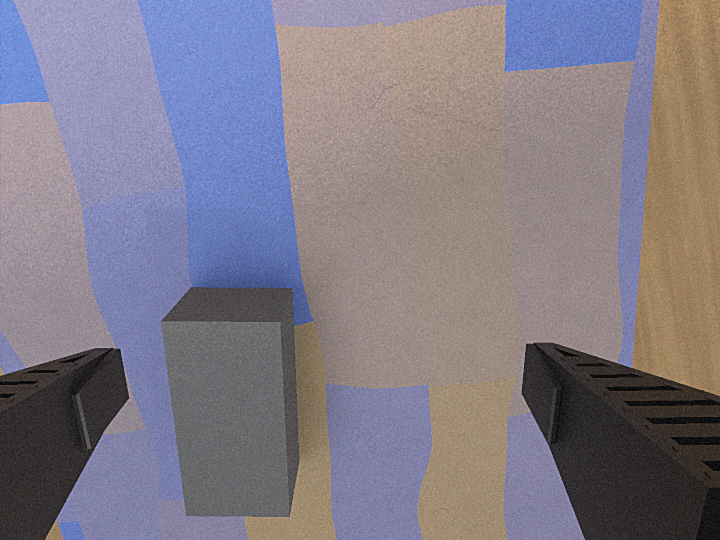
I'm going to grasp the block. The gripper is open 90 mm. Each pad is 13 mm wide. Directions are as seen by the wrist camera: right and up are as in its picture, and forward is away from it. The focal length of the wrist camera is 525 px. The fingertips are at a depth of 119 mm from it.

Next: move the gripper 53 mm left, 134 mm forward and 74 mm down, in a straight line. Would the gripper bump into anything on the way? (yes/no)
no

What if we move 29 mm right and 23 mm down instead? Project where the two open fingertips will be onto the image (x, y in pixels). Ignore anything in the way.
[253, 476] and [651, 472]
